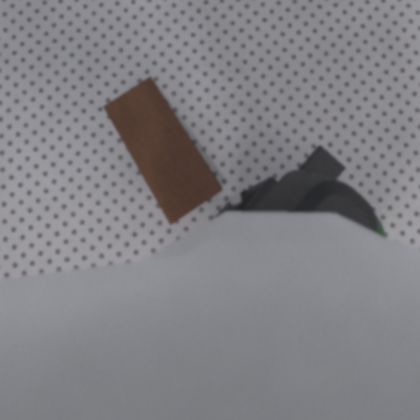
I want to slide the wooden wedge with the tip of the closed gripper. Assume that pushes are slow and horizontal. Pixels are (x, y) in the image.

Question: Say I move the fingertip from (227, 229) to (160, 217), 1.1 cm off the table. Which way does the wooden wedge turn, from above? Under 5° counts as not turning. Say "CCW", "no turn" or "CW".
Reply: CW
